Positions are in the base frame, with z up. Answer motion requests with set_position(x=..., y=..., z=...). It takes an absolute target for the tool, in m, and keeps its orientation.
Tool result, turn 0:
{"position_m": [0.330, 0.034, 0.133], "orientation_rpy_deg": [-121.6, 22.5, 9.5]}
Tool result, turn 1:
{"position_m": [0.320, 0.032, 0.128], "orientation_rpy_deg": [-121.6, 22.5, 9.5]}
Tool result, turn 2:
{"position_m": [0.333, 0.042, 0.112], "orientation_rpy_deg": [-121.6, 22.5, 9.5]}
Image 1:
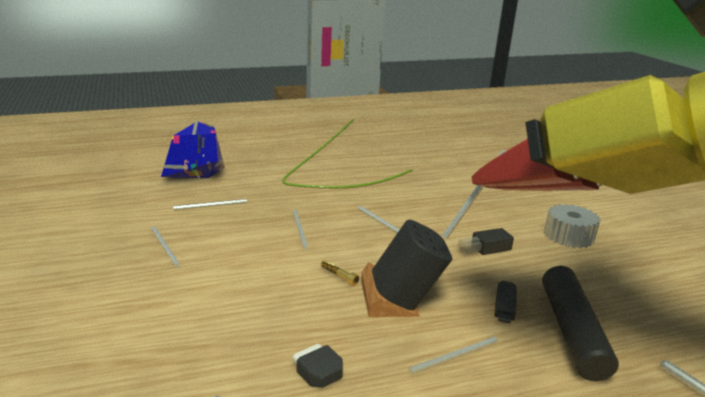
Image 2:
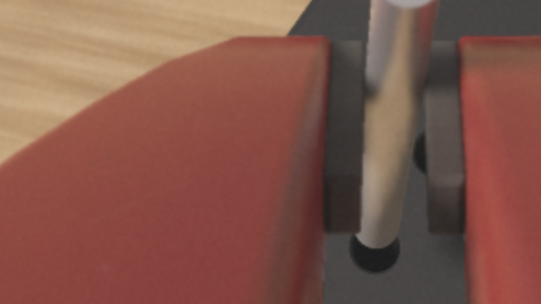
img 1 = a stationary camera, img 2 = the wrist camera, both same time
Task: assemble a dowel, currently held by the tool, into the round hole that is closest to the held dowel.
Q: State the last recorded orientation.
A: [-121.6, 22.5, 9.5]
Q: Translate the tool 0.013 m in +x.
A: set_position(x=0.346, y=0.042, z=0.112)
